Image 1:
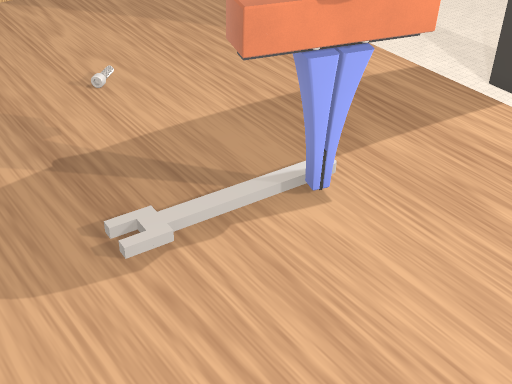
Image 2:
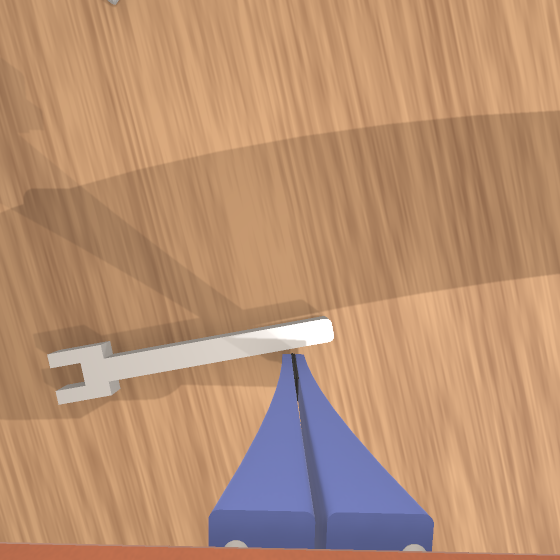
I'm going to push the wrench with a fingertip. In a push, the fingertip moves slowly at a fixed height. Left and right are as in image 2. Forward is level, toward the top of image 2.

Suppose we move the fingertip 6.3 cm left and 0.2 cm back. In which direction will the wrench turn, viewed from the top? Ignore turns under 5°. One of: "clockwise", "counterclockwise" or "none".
none
